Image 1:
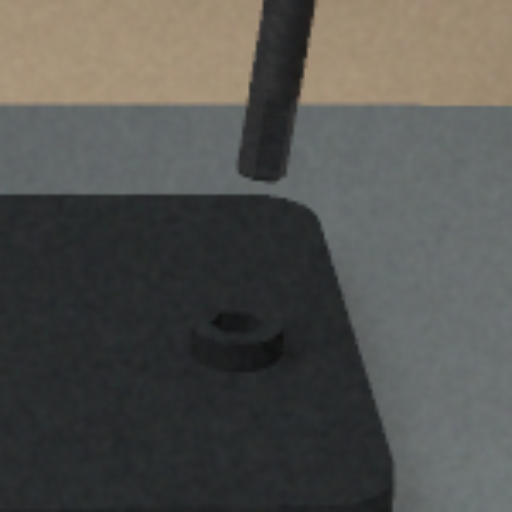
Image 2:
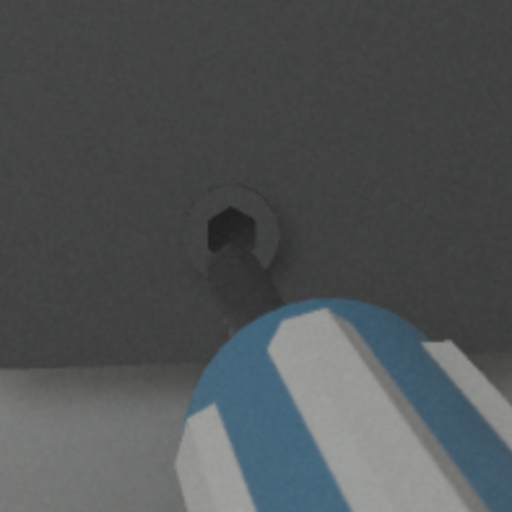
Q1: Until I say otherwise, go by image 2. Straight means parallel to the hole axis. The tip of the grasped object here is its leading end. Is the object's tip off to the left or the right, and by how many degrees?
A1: The left, 7.4°
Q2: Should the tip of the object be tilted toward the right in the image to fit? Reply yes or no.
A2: yes
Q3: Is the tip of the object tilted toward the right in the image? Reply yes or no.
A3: no
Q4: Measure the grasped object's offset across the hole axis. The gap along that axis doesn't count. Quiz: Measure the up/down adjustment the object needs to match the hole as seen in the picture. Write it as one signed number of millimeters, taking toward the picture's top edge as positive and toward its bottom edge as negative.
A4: +2 mm
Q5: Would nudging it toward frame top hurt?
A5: No
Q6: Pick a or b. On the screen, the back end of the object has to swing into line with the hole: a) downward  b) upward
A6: b
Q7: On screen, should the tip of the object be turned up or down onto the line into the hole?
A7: down
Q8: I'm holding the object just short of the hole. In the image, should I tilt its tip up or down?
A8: Down
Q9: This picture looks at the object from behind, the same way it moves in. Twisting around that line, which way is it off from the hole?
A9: Counterclockwise.
